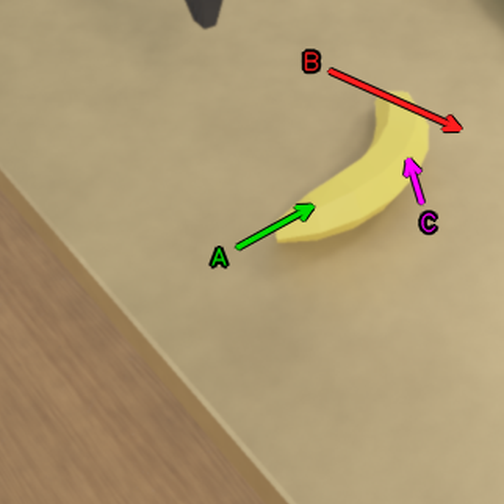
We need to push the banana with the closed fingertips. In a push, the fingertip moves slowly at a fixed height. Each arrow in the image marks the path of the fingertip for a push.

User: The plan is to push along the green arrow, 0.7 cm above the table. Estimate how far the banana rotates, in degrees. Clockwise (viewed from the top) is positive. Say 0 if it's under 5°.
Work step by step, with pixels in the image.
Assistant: The push goes from [238, 247] to [311, 207].
In the image, it goes mostly right.
The center of mass is at [376, 163]. Projected to the push's height, it's at [376, 171].
The push's line passes through the center of mass.
Pushing right, through the center of mass, slides it with almost no turn.
Answer: 0
